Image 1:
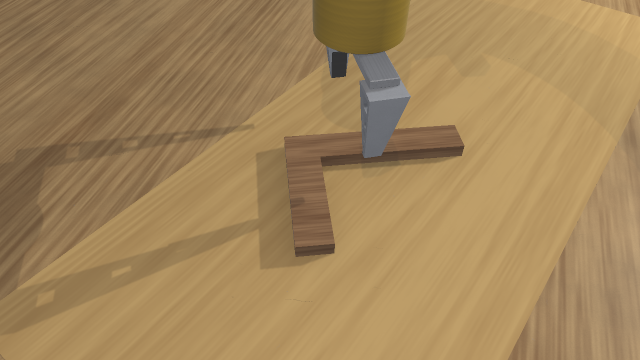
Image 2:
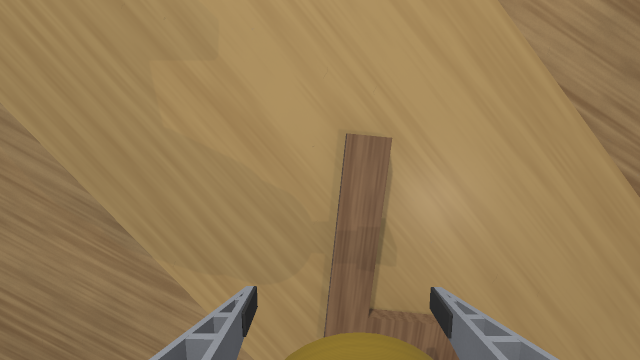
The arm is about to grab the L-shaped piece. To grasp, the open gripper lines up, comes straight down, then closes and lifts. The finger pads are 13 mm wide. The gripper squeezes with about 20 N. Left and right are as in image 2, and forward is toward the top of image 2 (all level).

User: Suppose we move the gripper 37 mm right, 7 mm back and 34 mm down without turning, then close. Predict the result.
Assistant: It's held firmly, and lifts cleanly.

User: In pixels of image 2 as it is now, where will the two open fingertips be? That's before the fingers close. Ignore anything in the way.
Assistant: (324, 278) and (465, 278)

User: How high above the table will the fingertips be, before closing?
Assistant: 2 mm

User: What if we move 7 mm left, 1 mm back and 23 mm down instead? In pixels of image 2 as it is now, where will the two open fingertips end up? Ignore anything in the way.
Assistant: (254, 277) and (404, 278)

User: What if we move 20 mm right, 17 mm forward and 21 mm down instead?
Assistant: (296, 252) and (451, 253)

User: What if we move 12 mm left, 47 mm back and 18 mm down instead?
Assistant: (247, 349) and (395, 351)

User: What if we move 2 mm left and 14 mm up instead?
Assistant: (246, 312) and (435, 313)

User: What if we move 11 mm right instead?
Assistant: (276, 296) and (449, 297)

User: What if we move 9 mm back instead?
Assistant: (258, 312) and (428, 313)
